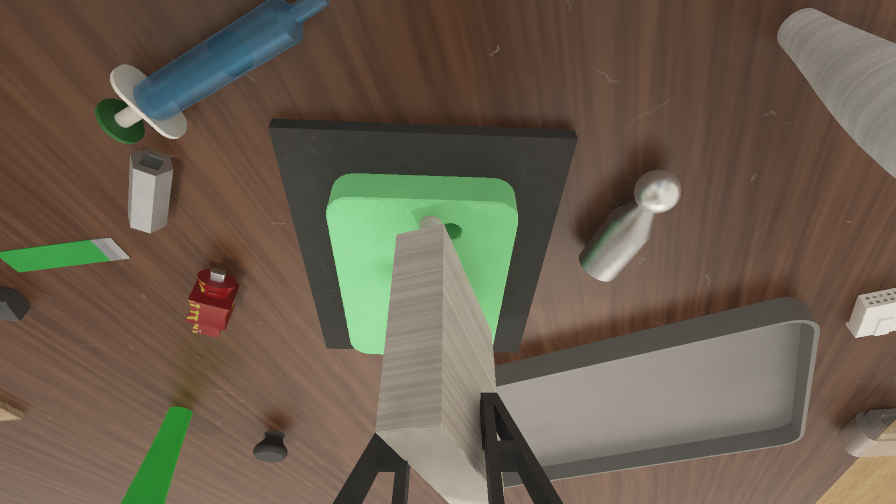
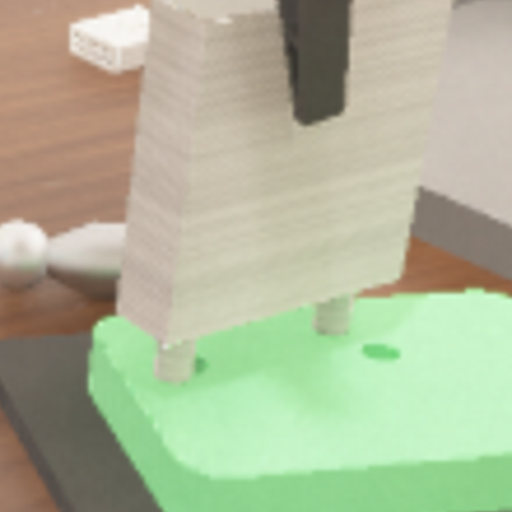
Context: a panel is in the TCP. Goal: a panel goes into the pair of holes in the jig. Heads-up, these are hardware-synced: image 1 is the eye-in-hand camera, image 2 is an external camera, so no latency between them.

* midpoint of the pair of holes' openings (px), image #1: [447, 271]
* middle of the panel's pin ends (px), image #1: [449, 262]
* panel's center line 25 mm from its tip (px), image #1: [449, 312]
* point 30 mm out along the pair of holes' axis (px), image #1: [447, 332]
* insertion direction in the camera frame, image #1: [0.00, -0.72, 0.69]
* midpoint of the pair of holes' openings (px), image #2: [284, 357]
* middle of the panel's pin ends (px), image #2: [252, 352]
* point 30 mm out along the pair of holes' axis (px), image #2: [304, 231]
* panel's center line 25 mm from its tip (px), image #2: [268, 247]
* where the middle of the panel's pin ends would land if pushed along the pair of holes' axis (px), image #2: [251, 358]
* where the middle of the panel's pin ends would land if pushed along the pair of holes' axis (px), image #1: [449, 259]
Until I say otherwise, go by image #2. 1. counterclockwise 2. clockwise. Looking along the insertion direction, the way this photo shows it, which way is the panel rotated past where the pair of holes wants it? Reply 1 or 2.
1
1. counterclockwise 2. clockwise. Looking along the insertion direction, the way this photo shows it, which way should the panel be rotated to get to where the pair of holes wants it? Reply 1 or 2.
2
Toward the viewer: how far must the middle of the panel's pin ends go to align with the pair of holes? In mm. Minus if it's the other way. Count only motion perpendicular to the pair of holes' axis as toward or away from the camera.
-3
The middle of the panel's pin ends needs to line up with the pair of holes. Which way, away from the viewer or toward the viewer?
away
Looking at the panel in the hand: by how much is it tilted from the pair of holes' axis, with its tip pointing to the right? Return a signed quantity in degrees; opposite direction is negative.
0
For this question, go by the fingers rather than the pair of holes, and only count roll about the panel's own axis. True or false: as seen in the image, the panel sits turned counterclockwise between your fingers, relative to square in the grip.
True
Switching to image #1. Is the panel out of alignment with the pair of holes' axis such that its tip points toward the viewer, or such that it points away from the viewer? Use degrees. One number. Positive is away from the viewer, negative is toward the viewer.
0
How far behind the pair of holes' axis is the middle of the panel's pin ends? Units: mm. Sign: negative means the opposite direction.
-7
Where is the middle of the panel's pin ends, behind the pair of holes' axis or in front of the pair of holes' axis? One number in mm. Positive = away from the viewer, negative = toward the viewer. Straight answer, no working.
-7
